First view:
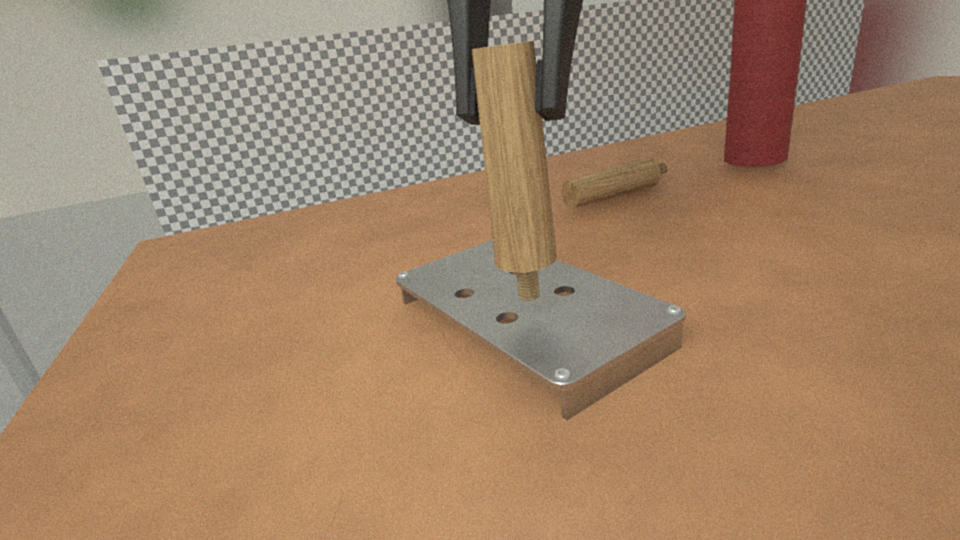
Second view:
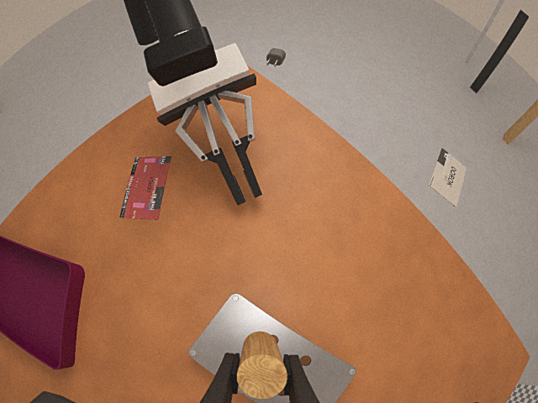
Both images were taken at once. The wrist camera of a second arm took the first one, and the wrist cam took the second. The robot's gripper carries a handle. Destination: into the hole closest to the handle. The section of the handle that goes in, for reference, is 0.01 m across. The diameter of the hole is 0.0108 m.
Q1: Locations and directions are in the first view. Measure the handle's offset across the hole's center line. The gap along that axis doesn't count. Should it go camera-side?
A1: No.
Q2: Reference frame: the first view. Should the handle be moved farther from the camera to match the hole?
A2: Yes
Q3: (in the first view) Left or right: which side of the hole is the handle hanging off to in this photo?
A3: right
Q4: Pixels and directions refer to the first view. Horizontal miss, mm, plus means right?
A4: 11.4 mm
